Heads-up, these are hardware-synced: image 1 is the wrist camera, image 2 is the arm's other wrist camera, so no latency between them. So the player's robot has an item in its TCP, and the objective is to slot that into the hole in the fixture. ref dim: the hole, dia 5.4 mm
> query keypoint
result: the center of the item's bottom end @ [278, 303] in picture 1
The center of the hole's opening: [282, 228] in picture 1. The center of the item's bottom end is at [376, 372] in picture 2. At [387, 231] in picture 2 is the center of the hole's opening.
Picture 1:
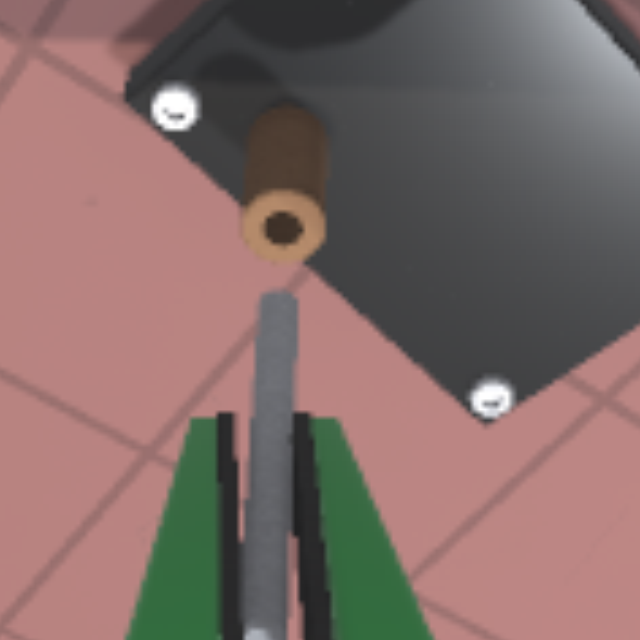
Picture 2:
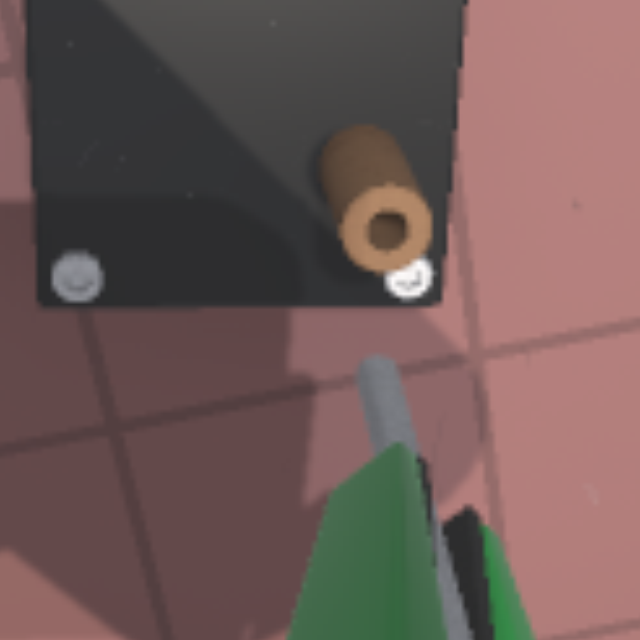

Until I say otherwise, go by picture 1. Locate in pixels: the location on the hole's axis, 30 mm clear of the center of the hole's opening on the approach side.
[275, 364]
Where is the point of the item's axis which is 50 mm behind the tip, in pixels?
[264, 594]
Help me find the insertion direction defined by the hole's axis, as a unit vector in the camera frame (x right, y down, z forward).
[0.07, -0.65, 0.76]
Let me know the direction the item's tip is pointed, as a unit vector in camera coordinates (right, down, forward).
[0.06, -0.62, 0.78]
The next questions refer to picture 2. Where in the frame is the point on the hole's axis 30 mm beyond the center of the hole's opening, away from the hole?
[430, 335]
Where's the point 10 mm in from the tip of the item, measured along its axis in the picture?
[387, 416]
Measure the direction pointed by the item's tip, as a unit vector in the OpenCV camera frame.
[-0.11, -0.54, 0.83]
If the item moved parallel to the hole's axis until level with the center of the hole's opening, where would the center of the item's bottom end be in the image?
[342, 271]
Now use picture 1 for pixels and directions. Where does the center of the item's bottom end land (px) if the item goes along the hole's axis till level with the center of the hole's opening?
[285, 179]
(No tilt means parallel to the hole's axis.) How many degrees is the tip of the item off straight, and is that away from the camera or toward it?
2°, away from the camera
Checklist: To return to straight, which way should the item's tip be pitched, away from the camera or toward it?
The tip should be pitched 2° toward the camera.
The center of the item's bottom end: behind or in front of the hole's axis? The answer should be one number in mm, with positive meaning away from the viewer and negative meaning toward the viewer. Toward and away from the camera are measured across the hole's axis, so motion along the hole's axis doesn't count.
-8
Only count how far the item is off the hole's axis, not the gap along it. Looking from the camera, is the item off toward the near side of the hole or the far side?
Near side
